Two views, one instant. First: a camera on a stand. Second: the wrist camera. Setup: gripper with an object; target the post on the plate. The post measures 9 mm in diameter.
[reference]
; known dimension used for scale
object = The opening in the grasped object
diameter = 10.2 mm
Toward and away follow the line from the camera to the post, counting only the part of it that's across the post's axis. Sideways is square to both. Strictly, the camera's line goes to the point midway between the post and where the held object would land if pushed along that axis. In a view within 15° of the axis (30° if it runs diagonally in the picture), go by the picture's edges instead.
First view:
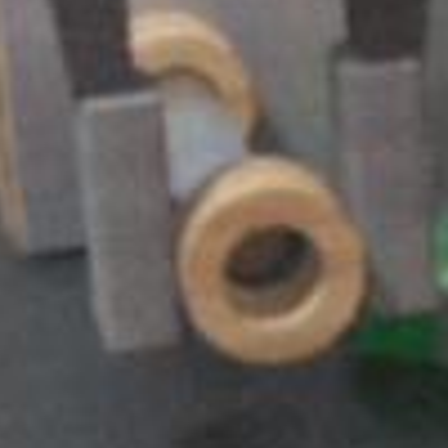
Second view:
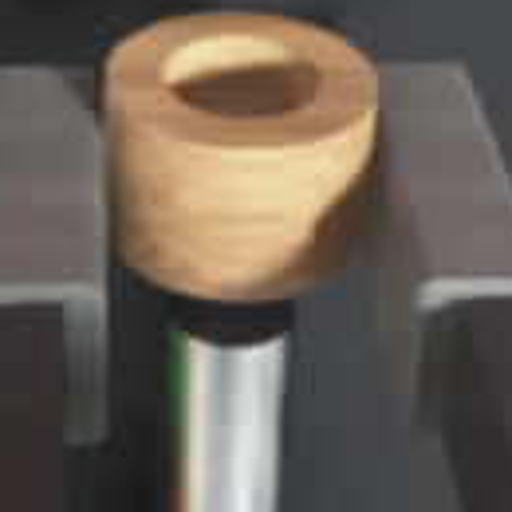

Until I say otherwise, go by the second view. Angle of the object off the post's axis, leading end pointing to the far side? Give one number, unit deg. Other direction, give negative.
0
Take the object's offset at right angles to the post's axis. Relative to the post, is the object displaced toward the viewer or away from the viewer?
Toward the viewer
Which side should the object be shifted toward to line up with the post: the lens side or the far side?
the far side
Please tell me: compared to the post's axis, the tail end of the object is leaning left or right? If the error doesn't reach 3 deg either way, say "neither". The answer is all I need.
neither
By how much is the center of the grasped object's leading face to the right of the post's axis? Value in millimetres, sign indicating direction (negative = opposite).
-0.3
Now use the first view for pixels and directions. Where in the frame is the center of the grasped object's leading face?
(257, 240)
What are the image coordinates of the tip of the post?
(241, 232)
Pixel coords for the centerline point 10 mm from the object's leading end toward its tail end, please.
(271, 271)
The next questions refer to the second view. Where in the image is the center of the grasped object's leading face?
(231, 223)
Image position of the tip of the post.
(232, 307)
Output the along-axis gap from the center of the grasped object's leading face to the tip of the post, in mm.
8.4 mm
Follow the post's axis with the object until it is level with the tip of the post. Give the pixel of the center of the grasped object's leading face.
(227, 322)
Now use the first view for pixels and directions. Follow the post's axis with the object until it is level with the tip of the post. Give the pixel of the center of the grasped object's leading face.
(244, 216)
